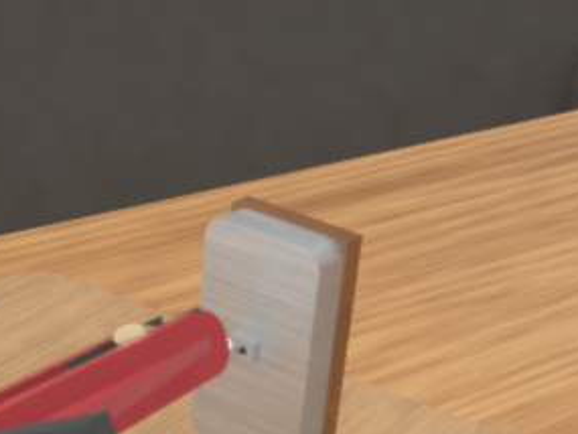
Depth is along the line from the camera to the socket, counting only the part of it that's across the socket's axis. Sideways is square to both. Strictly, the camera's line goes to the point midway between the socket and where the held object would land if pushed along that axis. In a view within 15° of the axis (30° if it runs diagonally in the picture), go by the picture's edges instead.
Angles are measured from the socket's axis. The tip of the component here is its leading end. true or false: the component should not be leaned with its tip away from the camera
true

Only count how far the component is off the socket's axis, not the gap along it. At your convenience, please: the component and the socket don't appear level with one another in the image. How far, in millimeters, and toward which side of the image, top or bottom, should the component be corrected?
Toward the bottom, 1.1 mm

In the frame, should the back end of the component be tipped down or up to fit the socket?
down

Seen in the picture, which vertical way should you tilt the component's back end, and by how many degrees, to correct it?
Down, 14°

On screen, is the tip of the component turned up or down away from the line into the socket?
down
